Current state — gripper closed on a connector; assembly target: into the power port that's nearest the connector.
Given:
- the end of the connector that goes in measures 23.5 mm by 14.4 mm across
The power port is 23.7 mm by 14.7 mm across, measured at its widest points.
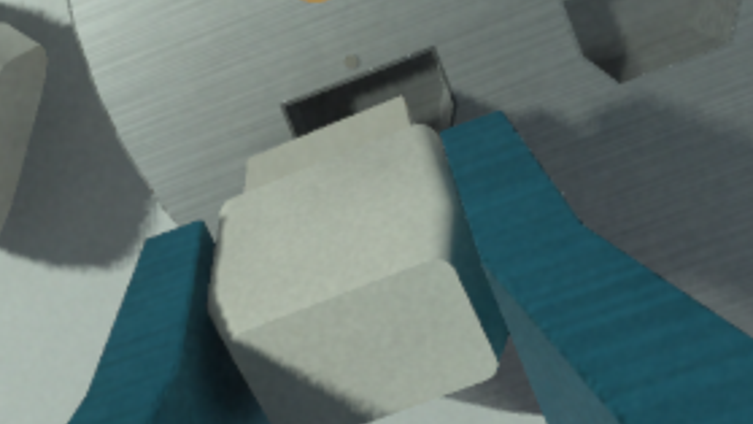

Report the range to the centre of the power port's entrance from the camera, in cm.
13.4 cm
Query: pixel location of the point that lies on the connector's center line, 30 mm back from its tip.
(359, 310)
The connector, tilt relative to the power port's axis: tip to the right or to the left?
Left
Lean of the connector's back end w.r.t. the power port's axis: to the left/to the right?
Right
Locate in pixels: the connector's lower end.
(344, 168)
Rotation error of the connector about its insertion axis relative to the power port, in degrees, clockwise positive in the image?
-2
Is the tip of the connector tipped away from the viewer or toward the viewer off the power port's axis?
Toward
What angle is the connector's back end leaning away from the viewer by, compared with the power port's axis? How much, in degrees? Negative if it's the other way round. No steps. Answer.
12
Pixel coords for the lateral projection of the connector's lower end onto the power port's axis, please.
(377, 139)
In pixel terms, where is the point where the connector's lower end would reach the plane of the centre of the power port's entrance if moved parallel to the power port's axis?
(345, 150)
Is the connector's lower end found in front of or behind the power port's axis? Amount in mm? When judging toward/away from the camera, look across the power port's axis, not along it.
Behind, 4.0 mm
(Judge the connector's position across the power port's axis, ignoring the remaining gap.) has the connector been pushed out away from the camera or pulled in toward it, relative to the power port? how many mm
pushed out away from the camera, 4.0 mm
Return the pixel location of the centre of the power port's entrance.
(375, 123)
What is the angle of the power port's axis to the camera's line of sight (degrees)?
15°
